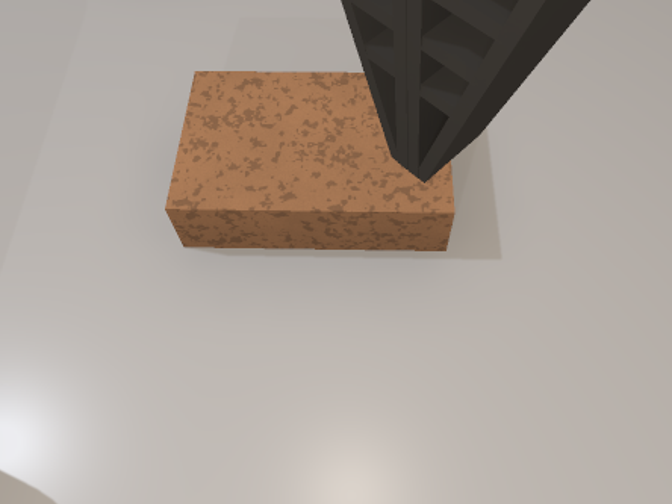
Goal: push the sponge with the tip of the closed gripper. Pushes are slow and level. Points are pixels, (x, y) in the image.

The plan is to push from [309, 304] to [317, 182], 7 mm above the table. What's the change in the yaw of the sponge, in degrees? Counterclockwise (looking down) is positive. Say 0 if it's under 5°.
0
